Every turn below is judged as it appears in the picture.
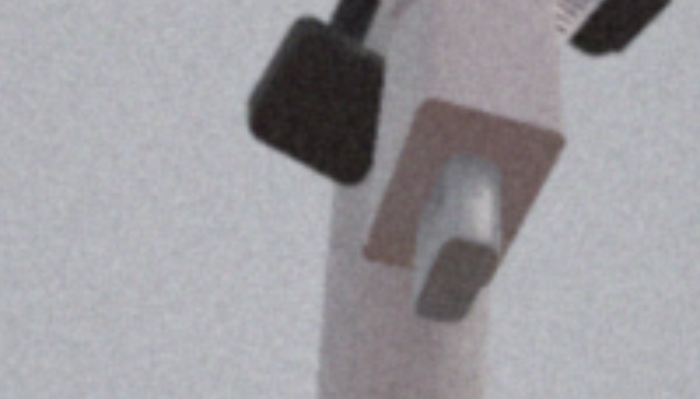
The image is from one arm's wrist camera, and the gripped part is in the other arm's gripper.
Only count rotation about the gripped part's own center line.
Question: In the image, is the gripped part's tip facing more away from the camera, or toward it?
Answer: toward
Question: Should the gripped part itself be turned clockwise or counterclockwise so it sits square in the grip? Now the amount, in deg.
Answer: clockwise, 18 deg
